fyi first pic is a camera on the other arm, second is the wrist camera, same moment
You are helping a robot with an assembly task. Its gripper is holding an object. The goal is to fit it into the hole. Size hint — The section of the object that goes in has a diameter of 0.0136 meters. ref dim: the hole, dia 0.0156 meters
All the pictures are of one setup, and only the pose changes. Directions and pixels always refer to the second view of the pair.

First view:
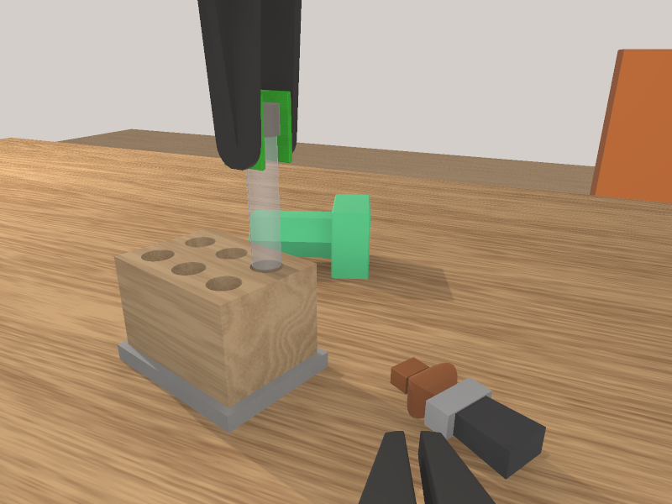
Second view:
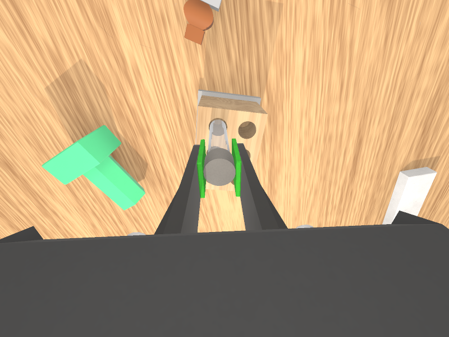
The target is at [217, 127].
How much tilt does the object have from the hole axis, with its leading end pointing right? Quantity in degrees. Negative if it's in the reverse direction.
0
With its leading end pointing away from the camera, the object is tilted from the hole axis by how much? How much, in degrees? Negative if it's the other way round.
0
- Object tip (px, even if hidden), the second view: [217, 127]
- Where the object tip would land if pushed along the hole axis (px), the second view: [217, 127]

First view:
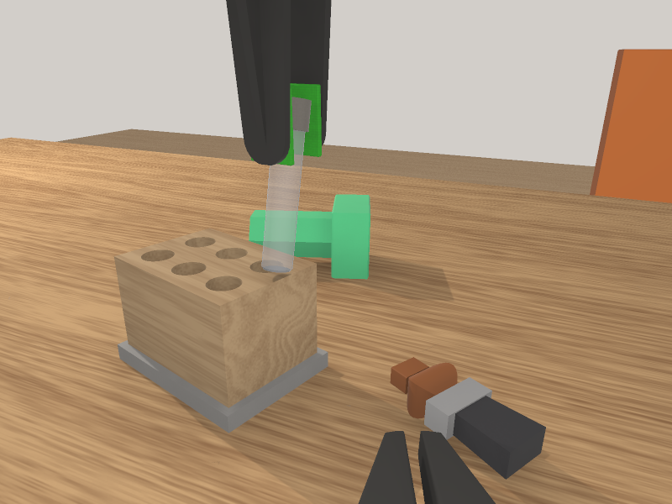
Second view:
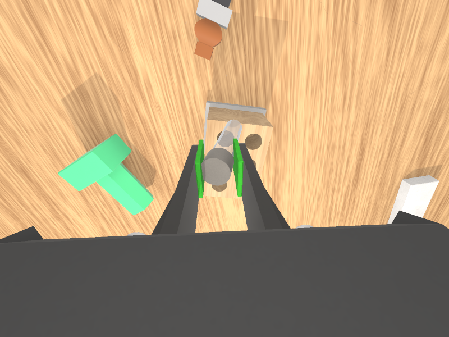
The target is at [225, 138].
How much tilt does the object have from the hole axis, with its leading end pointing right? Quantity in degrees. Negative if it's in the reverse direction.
12
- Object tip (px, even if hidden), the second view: [234, 127]
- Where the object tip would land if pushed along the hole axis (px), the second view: [233, 125]
